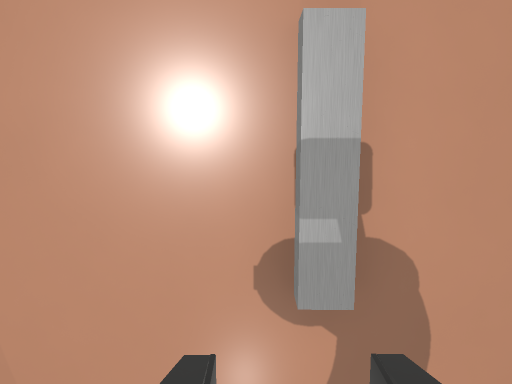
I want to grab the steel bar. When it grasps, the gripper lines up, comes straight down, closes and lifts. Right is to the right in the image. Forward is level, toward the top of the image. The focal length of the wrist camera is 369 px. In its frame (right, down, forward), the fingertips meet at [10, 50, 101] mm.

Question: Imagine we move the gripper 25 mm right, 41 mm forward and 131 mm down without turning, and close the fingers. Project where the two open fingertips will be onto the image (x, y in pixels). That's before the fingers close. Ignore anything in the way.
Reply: [278, 178] and [347, 178]

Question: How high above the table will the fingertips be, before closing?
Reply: 10 mm

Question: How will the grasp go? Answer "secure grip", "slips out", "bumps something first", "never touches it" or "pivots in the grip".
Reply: bumps something first
